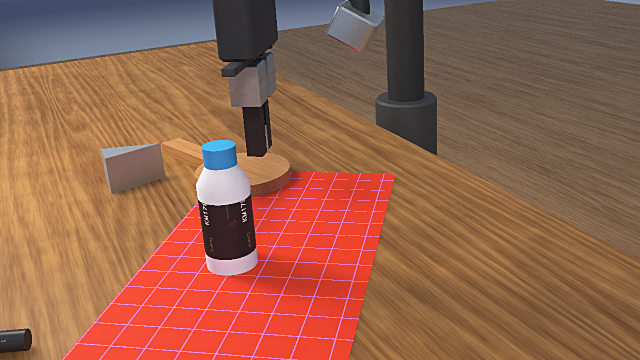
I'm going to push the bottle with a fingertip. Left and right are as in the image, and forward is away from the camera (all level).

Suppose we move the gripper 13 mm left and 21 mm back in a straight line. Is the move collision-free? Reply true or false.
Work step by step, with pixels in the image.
Path of the gripper's tip: [259, 151] to [241, 160]
Height above the table: 106 mm to 106 mm
Nothing is in the way.
Answer: true
